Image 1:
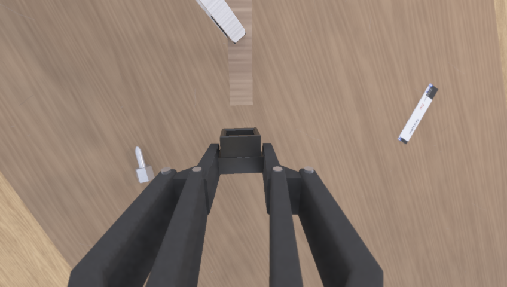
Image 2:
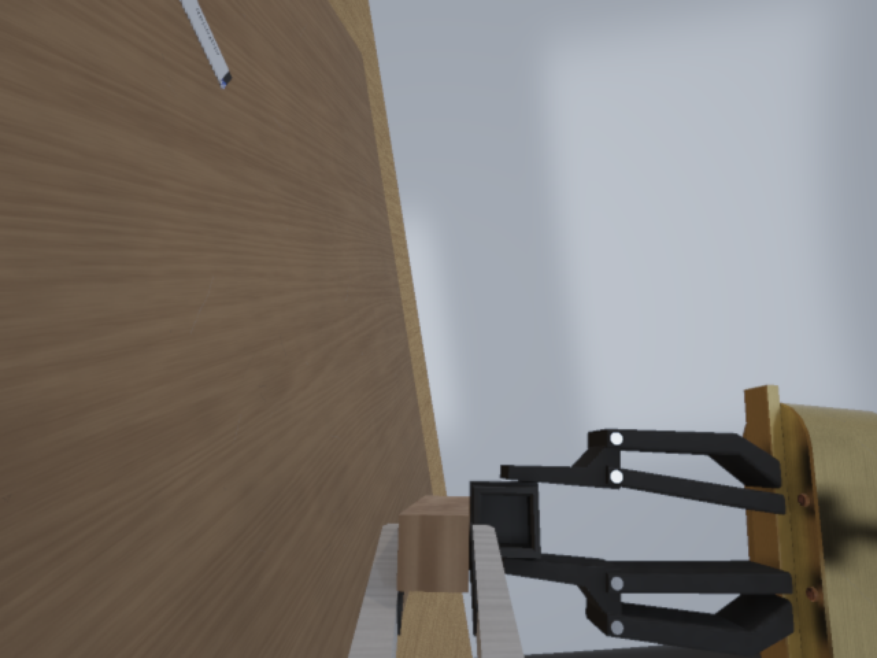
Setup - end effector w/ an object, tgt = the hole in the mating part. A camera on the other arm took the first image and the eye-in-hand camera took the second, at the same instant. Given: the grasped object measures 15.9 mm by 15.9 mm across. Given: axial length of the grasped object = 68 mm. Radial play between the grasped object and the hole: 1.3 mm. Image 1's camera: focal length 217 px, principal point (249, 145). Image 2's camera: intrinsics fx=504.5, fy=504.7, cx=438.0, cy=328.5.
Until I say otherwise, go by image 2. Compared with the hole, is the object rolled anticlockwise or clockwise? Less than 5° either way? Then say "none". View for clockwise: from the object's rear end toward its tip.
none

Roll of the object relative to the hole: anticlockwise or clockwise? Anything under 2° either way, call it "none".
none

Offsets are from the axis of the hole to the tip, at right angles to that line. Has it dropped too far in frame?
No

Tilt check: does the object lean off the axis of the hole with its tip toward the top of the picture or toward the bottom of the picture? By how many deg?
0°

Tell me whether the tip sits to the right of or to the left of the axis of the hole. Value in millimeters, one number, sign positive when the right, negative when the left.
-22.0

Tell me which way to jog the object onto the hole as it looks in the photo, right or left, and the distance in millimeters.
Right, 22.0 millimeters

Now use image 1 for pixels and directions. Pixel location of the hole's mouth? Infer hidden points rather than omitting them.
(239, 131)

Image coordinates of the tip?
(241, 104)

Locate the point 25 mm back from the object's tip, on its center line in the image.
(240, 68)

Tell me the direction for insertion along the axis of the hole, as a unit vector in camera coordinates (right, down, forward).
[0.02, 0.96, 0.28]

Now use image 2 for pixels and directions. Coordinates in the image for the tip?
(446, 519)

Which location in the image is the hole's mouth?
(506, 521)

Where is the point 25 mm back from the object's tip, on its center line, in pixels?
(443, 528)

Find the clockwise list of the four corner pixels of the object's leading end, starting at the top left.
(424, 495), (469, 496), (469, 544), (423, 543)

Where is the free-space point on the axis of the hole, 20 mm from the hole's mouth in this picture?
(510, 528)

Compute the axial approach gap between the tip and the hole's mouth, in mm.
15.8

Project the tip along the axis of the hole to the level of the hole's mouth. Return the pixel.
(448, 515)

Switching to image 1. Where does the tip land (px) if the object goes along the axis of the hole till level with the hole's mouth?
(241, 125)
